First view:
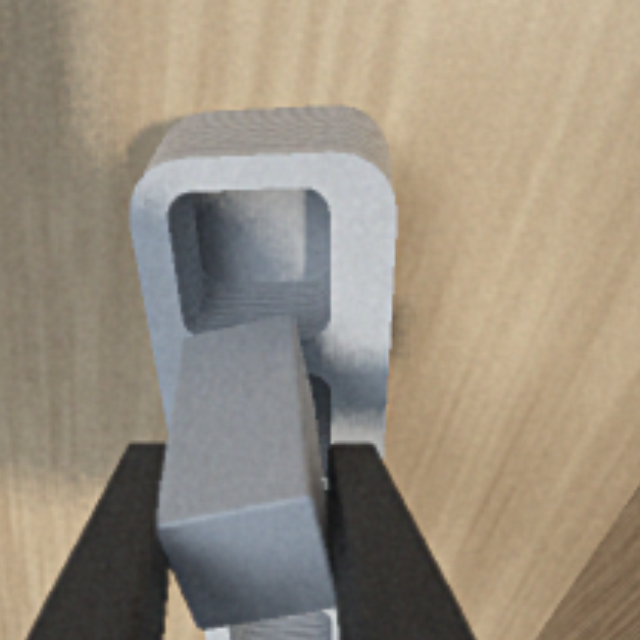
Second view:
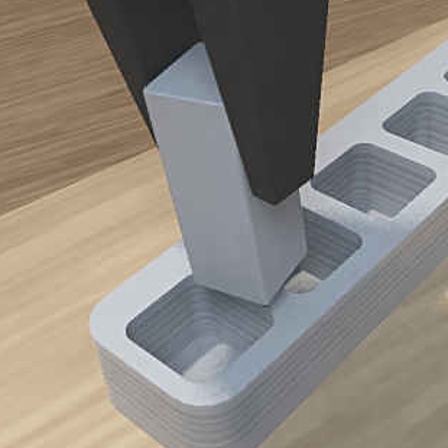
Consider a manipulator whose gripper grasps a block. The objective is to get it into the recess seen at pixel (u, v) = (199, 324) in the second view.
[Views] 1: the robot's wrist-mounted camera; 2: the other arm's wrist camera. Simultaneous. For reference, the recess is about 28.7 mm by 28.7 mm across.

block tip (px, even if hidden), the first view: (250, 374)
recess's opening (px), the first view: (251, 269)
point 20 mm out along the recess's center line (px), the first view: (240, 323)
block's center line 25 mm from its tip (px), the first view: (250, 448)
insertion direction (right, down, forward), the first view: [0.09, -0.67, 0.74]
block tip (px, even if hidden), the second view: (251, 267)
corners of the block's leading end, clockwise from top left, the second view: (238, 233), (307, 251), (265, 305), (195, 282)
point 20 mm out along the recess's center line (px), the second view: (191, 265)
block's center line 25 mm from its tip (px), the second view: (235, 187)
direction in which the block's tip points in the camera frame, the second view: [0.18, 0.72, 0.67]
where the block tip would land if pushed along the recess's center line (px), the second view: (252, 284)
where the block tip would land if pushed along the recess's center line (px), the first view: (253, 357)
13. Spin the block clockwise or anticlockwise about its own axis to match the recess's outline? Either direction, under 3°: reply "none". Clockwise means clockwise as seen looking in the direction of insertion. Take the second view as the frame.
clockwise
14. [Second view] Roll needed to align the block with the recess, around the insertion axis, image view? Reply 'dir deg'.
cw 10
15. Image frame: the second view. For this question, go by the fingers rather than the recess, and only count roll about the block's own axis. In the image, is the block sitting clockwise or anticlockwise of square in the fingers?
anticlockwise
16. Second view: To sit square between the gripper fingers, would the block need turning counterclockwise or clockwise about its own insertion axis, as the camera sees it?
Clockwise
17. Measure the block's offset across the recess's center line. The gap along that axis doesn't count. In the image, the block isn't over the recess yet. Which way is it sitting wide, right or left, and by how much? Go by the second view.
Right, 14.1 mm
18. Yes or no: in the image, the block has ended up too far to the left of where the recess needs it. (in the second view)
No
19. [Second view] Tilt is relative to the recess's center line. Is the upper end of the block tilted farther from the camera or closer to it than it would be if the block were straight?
farther
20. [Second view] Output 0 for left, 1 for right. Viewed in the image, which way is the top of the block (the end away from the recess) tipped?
0
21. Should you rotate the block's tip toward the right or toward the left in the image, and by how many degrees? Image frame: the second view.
Toward the left, 6°
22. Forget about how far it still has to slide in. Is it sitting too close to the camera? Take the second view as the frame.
No
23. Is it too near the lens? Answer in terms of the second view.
No
